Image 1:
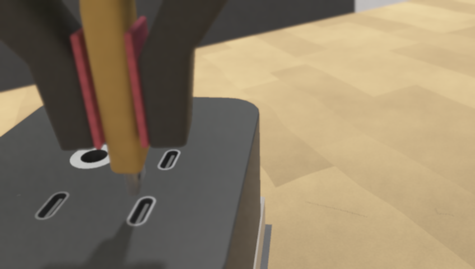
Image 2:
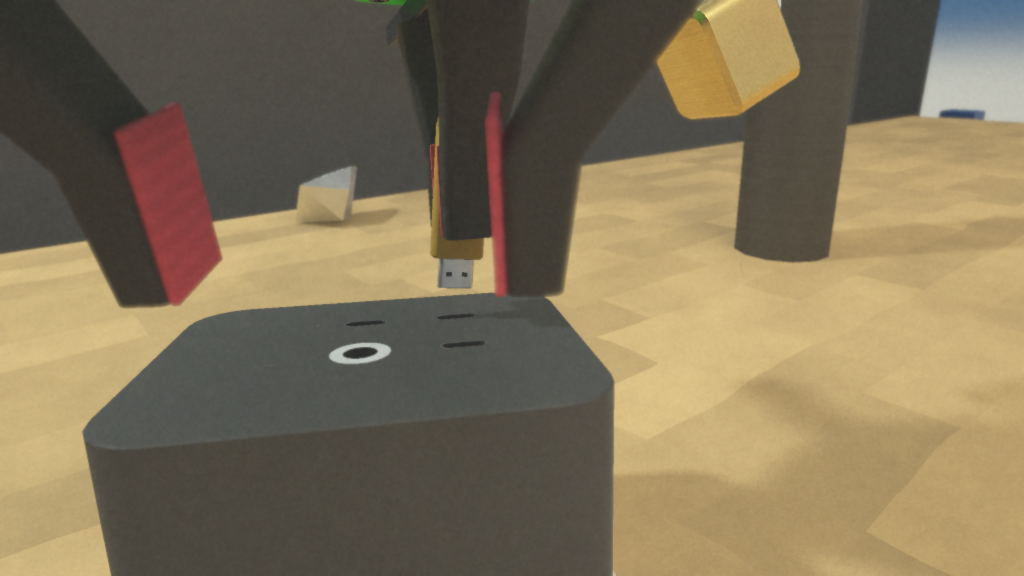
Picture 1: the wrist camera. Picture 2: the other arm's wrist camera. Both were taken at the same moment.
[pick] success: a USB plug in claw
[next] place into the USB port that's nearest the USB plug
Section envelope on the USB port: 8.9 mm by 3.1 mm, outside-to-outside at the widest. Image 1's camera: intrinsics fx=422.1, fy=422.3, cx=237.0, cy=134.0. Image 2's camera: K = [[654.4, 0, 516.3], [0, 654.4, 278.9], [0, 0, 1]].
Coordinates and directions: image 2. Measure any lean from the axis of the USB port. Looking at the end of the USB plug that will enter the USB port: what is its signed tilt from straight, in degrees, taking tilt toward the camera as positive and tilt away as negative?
4.3°
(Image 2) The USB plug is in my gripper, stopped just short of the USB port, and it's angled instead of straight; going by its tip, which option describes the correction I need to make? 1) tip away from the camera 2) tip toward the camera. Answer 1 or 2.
1
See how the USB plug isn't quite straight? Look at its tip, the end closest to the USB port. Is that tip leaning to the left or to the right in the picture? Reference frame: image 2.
Left
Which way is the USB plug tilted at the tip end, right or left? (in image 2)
Left
